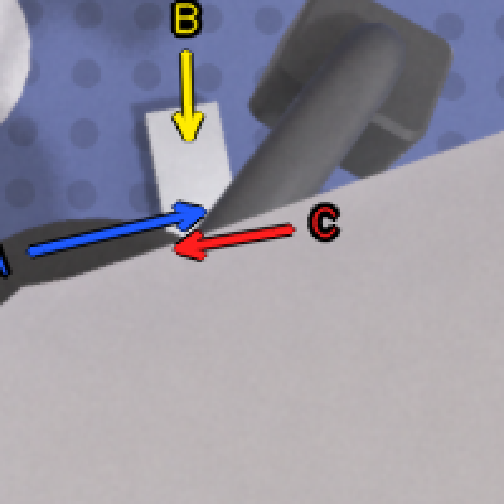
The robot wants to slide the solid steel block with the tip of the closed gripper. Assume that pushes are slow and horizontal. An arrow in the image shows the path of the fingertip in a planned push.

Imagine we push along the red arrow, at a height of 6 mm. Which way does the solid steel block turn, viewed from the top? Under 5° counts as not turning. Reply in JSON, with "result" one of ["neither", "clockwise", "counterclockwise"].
{"result": "clockwise"}

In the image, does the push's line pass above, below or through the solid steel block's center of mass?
Below it

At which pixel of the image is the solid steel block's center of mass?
(192, 177)
